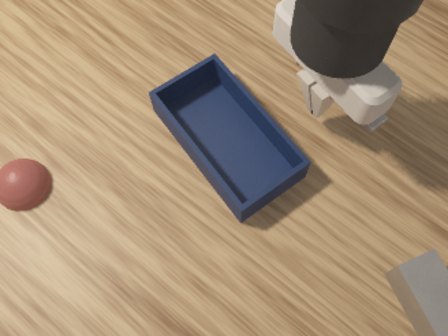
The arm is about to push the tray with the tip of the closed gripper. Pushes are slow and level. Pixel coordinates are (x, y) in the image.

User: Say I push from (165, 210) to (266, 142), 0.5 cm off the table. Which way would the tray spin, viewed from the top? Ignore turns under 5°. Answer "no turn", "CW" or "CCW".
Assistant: CCW

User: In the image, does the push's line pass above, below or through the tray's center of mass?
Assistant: Below it

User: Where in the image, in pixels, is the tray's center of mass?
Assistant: (227, 137)

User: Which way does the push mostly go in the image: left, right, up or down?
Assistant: right
